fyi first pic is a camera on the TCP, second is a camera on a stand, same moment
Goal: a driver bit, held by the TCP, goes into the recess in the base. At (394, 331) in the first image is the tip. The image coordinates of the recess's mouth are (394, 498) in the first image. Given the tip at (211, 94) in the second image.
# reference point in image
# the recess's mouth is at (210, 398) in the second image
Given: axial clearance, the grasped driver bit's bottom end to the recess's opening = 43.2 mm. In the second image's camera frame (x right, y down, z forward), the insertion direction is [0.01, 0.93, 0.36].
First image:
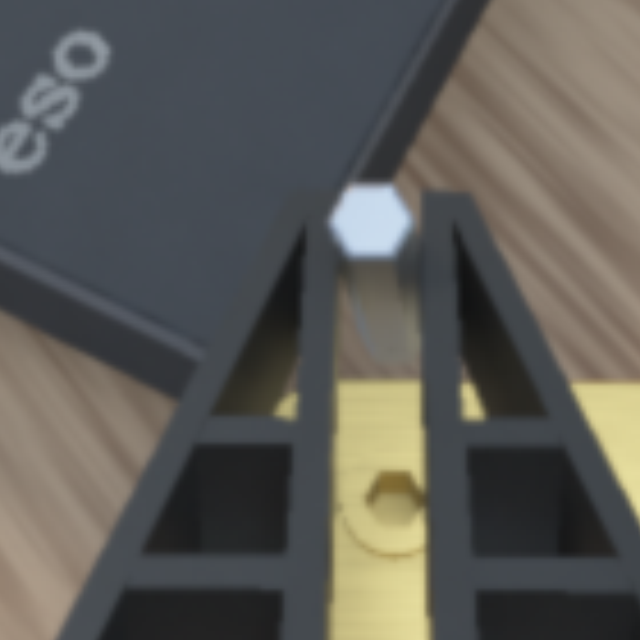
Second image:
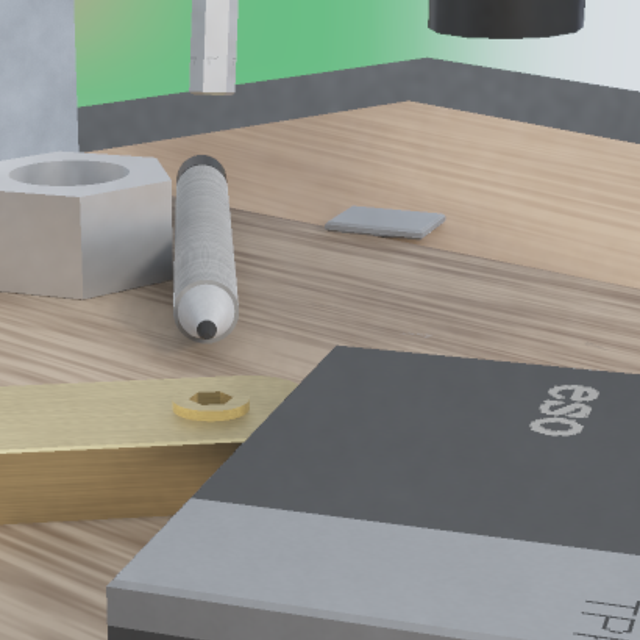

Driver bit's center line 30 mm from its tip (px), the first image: (372, 230)
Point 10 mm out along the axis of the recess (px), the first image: (395, 467)
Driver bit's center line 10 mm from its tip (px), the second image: (214, 18)
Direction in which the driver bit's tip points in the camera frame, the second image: [-0.03, 0.98, 0.22]
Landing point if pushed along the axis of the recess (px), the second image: (213, 399)
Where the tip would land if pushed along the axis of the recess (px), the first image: (391, 493)

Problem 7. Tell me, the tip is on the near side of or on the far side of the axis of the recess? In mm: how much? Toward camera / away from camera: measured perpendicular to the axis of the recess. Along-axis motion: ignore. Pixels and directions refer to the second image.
Near side, 0.5 mm

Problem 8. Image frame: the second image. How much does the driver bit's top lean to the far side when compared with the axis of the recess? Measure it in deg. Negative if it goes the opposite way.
9

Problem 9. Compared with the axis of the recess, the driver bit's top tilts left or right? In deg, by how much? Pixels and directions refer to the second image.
Right, 2°

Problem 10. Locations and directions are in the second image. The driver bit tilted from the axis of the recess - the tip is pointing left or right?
Left

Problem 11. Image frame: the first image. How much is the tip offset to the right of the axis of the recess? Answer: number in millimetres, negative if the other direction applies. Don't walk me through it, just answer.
-0.3
